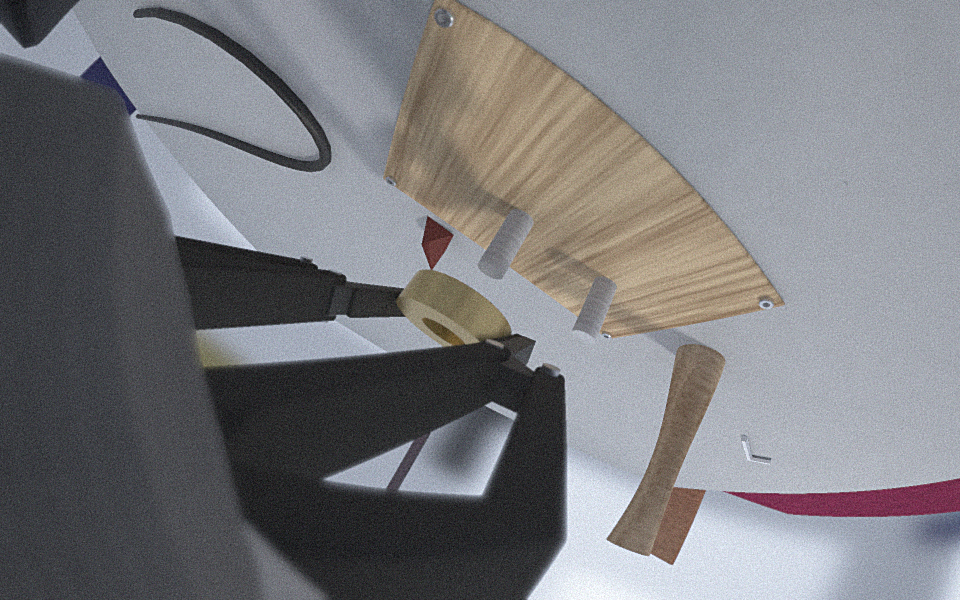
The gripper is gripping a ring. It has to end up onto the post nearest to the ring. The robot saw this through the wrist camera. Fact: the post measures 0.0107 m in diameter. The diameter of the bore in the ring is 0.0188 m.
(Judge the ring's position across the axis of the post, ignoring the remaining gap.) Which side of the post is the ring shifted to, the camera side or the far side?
The far side, 5 mm.

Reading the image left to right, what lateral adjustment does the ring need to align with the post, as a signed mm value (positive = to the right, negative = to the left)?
+2 mm

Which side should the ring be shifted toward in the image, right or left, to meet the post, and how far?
Right, 2 mm

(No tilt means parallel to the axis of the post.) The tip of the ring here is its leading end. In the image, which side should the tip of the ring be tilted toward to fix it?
Left

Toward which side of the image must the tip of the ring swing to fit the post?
Left

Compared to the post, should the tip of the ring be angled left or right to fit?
Left.
